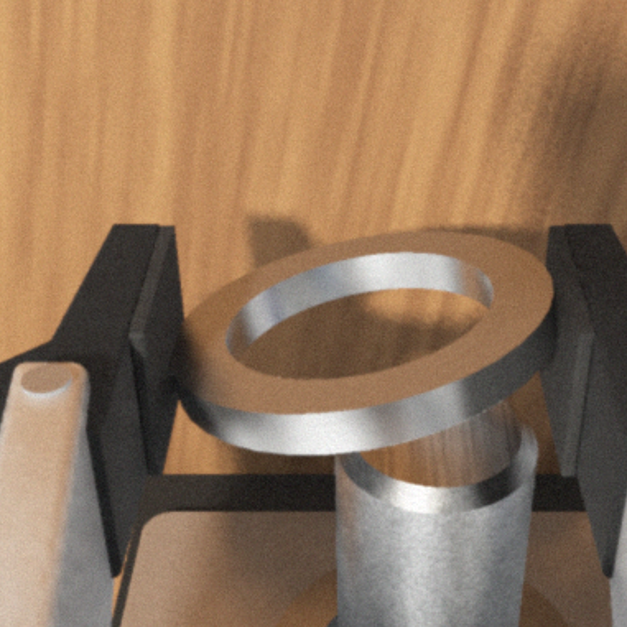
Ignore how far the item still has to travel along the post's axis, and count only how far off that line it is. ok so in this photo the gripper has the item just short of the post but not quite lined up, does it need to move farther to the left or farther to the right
farther to the right
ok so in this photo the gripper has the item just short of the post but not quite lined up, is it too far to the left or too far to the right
too far to the left
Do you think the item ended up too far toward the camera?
No
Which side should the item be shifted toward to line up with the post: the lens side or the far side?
the lens side
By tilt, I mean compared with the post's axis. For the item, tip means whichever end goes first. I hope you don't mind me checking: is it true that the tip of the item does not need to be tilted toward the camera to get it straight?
Yes
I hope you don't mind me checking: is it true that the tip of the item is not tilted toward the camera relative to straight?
No
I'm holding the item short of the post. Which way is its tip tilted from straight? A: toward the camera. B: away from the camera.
A
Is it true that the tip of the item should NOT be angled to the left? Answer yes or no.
no
